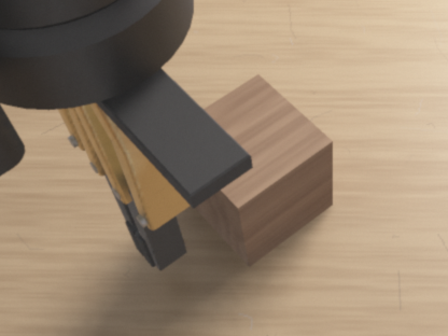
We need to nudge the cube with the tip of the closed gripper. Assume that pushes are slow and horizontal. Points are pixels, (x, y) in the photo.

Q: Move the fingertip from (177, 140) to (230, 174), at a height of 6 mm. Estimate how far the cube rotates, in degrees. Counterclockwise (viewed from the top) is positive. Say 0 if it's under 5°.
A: 0
